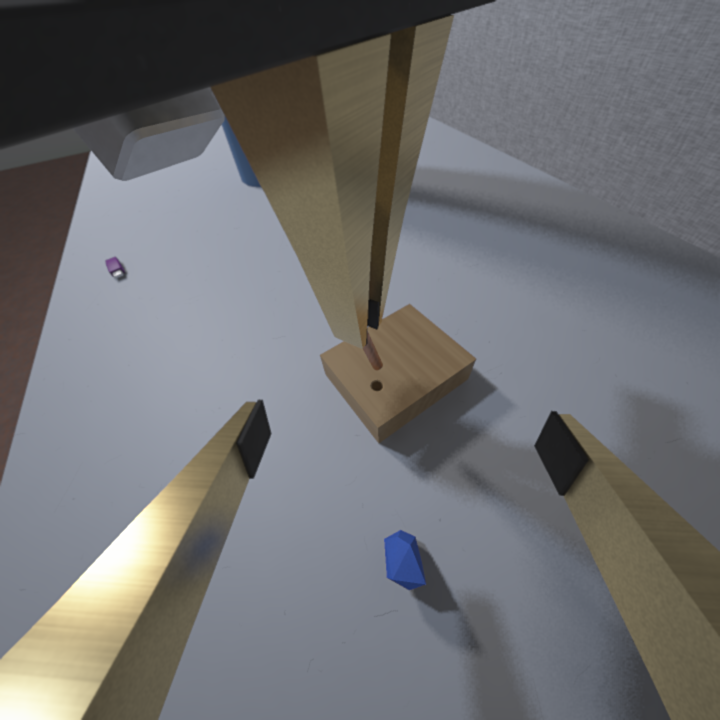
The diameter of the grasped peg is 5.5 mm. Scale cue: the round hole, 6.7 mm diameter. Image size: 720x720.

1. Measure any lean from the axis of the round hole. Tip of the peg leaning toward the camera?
No

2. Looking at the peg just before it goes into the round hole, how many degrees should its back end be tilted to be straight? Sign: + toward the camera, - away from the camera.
-6.1°

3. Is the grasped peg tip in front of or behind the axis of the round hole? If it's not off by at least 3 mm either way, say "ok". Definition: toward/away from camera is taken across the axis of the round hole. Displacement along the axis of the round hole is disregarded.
ok
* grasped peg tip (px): (377, 365)
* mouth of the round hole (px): (377, 385)
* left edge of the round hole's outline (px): (371, 385)
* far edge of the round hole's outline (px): (376, 380)
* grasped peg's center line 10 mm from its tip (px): (372, 355)
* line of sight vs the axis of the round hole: 31.3 degrees
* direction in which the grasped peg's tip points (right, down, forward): [0.28, 0.48, 0.83]
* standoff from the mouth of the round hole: 0.020 m
